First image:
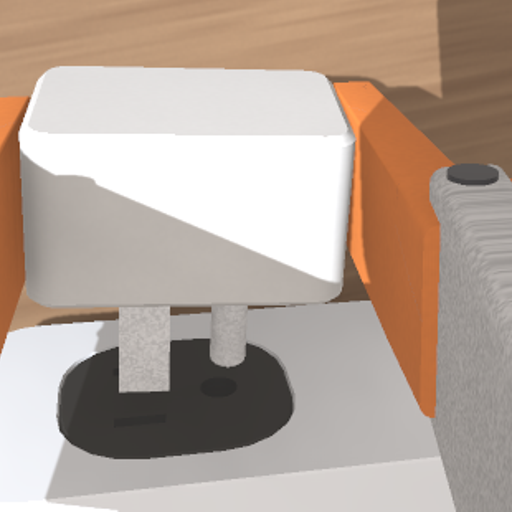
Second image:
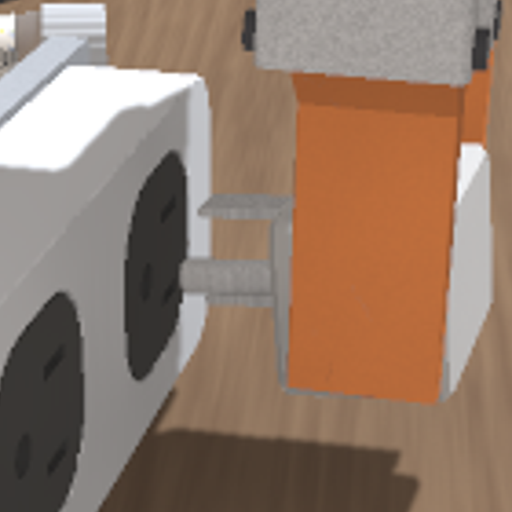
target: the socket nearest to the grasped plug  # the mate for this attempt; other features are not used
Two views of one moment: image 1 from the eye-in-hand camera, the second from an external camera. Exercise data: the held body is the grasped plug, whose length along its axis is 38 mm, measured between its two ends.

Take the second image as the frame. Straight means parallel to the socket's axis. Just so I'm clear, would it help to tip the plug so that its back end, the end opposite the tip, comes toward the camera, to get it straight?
No
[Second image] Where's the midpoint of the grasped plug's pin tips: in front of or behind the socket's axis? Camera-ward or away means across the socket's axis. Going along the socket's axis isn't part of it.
in front
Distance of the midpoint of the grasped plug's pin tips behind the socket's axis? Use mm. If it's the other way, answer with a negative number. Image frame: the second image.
-1.6
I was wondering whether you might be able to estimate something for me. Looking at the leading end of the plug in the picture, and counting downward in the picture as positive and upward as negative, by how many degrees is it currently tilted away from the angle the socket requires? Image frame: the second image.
+5°
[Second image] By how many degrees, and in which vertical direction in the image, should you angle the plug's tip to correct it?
5° up
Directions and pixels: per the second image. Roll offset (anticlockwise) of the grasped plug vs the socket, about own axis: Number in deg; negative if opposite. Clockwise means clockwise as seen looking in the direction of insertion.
-4
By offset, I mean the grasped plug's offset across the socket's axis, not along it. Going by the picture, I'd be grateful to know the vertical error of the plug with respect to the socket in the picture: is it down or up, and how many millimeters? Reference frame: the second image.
Up, 1.1 mm
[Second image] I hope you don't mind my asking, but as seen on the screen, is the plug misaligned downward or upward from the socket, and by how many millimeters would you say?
Upward, 1.1 mm
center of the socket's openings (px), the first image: (176, 390)
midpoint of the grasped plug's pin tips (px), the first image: (183, 359)
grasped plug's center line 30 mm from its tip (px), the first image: (188, 157)
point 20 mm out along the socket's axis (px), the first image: (172, 257)
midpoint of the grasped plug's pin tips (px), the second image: (196, 261)
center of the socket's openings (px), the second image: (158, 265)
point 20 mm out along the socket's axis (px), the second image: (300, 280)
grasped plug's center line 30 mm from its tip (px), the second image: (412, 266)
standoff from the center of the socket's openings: 5.7 mm
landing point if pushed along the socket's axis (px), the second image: (156, 257)
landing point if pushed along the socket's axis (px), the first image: (184, 396)
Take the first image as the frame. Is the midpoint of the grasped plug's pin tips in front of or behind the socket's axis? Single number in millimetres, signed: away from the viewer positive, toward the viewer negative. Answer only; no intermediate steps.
-1.6
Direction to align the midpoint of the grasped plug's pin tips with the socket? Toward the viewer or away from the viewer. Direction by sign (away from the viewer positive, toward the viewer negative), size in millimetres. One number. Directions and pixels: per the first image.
1.6
